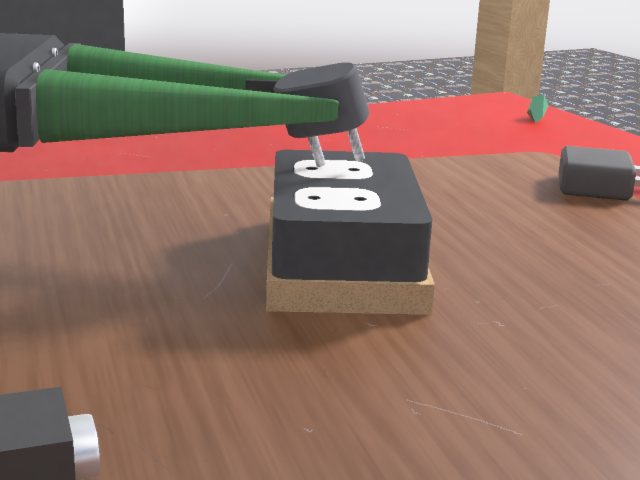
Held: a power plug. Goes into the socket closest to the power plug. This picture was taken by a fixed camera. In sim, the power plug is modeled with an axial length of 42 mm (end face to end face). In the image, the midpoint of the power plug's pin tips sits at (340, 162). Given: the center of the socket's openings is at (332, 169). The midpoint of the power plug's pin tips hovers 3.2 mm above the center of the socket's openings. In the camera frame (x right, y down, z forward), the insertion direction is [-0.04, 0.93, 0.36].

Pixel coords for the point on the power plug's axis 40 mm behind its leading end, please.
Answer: (315, 80)
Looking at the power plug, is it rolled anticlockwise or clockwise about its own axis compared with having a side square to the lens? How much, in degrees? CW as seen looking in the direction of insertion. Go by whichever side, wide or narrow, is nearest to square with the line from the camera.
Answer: Clockwise, 23.1°
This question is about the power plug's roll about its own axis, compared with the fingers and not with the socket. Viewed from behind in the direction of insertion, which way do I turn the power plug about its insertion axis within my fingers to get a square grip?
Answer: Anticlockwise
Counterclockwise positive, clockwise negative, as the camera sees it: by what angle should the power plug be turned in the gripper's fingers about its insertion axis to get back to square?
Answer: 21.0°
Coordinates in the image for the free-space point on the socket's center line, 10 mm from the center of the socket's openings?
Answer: (333, 147)
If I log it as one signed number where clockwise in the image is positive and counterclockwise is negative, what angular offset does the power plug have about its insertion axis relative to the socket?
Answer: 19.9°
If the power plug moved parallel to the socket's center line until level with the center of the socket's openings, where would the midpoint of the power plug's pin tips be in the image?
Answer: (340, 169)
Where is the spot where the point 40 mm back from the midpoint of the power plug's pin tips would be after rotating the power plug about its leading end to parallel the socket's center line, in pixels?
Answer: (344, 73)
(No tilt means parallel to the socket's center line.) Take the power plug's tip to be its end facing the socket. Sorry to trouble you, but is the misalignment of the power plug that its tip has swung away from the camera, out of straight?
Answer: Yes
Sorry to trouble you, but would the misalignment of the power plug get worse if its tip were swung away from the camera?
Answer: Yes
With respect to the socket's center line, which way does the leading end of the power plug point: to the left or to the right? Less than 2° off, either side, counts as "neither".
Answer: Right
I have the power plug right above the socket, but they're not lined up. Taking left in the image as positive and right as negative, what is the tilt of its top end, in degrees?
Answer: 18.2°
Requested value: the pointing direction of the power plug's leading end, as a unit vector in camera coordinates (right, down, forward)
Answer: [0.28, 0.84, 0.46]
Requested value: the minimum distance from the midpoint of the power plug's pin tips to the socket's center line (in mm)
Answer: 3 mm
